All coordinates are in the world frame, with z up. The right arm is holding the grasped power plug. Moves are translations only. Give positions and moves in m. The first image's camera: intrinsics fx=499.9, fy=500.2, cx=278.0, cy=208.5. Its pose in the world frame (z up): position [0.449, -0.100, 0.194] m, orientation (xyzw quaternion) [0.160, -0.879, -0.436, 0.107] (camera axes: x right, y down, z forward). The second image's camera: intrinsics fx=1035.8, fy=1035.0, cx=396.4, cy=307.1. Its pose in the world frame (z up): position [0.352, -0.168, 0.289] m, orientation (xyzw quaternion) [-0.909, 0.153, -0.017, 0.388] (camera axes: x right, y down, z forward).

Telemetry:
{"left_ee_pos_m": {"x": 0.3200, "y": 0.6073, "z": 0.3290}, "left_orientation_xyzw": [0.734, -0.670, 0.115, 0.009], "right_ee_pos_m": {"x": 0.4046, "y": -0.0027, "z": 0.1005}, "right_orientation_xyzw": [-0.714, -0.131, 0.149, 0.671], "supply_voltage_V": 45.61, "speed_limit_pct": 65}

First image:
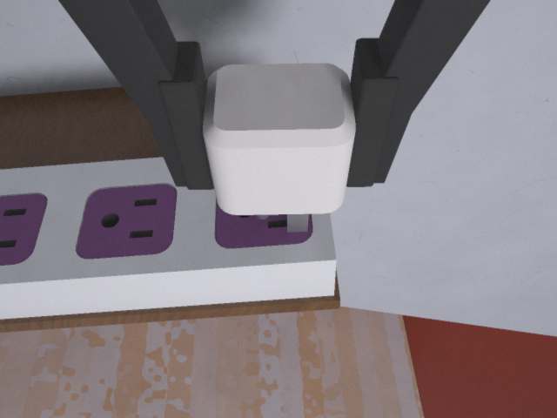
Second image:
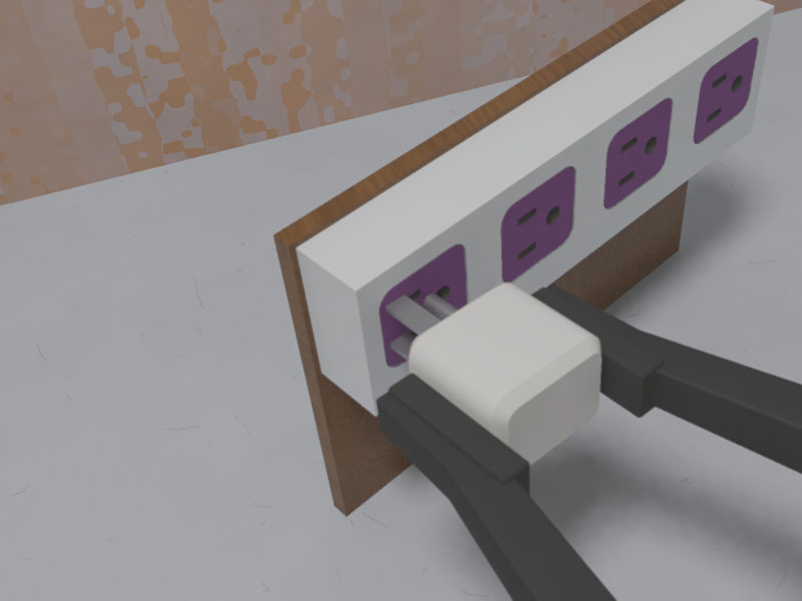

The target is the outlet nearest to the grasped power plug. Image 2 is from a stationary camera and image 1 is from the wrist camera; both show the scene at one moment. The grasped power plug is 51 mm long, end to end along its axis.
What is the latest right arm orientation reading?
[-0.714, -0.131, 0.149, 0.671]
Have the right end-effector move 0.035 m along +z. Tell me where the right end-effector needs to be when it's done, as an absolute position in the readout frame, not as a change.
{"x": 0.4046, "y": -0.0027, "z": 0.1355}
